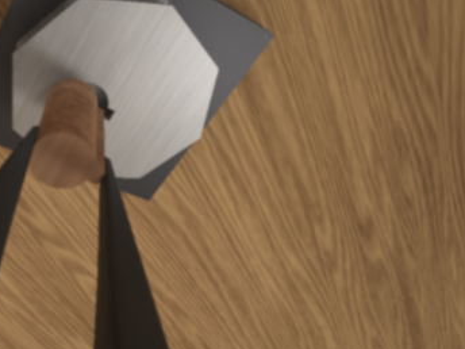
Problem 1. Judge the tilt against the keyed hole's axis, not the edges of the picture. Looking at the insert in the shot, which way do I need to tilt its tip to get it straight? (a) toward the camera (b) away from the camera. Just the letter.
a
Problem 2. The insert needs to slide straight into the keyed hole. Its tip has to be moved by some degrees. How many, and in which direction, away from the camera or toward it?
3.9 degrees, toward the camera.
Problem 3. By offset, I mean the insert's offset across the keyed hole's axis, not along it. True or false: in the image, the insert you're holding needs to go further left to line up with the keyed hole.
False
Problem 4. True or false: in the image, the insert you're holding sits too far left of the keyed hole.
True
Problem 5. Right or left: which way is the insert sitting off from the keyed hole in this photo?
left
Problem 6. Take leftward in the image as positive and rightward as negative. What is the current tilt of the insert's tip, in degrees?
-3.6°
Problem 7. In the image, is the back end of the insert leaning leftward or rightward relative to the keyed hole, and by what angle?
Leftward, 3.6°
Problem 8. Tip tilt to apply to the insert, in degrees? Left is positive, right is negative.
+3.6°
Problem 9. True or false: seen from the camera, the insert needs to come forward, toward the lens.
False
